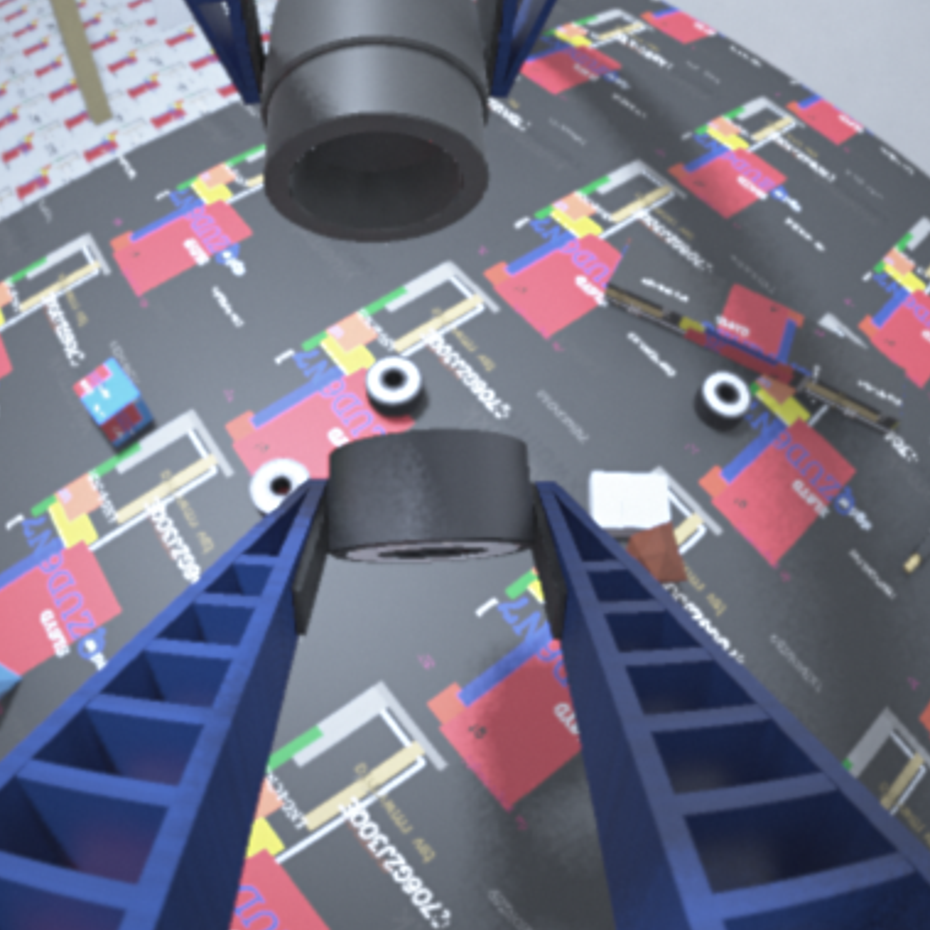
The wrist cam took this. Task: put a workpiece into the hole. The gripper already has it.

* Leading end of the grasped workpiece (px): [427, 456]
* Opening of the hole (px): [375, 186]
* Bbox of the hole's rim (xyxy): [290, 133, 460, 231]
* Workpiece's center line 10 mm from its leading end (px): [431, 524]
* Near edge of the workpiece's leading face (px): [430, 428]
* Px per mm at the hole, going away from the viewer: 3.3
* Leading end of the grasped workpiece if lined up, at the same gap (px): [381, 459]
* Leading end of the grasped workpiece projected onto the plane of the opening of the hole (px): [415, 181]
